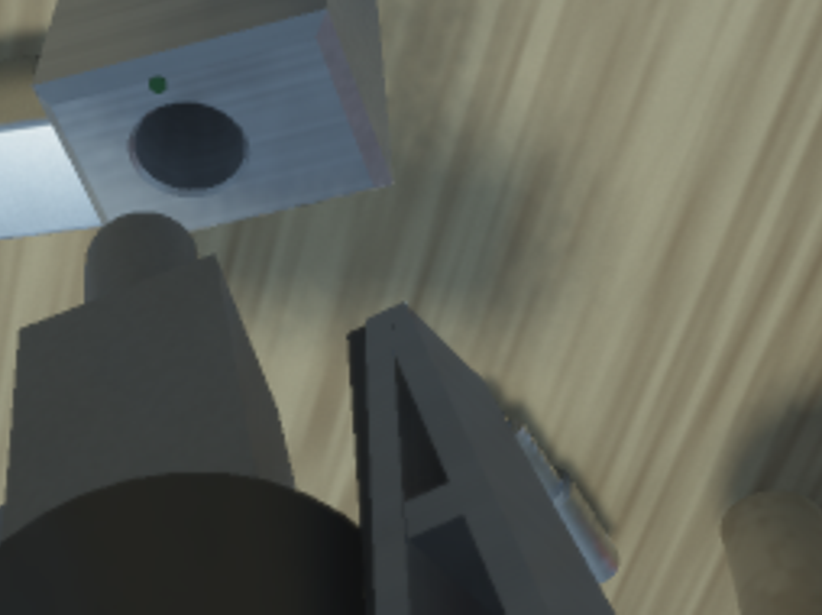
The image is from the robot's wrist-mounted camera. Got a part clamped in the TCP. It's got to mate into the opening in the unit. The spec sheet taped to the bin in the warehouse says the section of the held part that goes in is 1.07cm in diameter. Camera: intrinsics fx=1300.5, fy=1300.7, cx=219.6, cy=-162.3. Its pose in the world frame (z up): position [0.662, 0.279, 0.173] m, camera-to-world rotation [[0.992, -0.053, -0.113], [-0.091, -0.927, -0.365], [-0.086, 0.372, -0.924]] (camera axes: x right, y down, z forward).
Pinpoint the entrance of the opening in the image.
(188, 150)
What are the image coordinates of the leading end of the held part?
(141, 260)
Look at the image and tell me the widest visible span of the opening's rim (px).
111 px
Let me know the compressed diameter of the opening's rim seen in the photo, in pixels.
87 px
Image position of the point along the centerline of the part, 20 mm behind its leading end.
(152, 392)
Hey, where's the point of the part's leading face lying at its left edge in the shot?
(87, 257)
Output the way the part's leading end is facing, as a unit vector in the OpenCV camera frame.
[-0.10, -0.21, 0.97]
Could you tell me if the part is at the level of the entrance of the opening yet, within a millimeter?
No
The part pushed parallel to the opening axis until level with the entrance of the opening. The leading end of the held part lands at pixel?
(161, 124)
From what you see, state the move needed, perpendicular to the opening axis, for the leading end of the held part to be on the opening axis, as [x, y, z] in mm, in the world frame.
[2.6, -3.7, -0.4]
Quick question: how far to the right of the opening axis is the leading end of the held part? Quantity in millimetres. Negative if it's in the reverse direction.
-3.3
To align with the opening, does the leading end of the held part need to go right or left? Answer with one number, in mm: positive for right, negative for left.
3.3
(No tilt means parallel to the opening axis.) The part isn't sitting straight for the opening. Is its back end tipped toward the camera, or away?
Toward
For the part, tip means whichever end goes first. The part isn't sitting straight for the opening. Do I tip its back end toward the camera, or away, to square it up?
Away
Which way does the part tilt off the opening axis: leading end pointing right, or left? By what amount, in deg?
Left, 7.3°
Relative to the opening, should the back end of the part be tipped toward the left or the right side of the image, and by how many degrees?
Toward the left side, 7.3 degrees
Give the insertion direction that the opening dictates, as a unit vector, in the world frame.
[-0.02, 0.09, -1.00]
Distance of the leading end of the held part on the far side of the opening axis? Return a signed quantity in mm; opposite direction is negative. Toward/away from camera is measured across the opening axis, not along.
-3.1
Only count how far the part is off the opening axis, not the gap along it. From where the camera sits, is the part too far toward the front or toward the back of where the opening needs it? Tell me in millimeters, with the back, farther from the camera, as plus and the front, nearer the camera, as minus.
-3.1 mm
